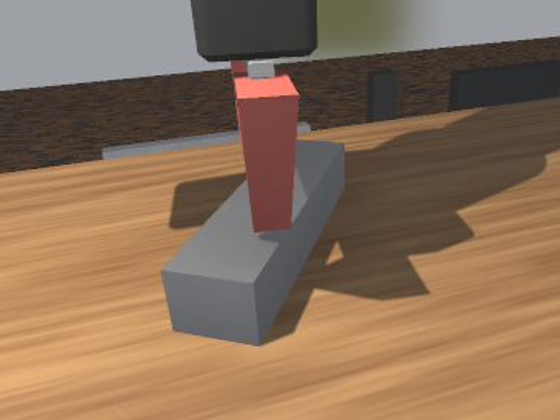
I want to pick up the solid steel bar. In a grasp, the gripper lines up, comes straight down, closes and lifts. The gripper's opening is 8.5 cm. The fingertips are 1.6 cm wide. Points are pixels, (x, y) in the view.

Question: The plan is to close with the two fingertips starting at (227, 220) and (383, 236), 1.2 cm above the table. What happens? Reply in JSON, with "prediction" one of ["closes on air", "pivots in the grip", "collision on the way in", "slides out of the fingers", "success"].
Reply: {"prediction": "success"}
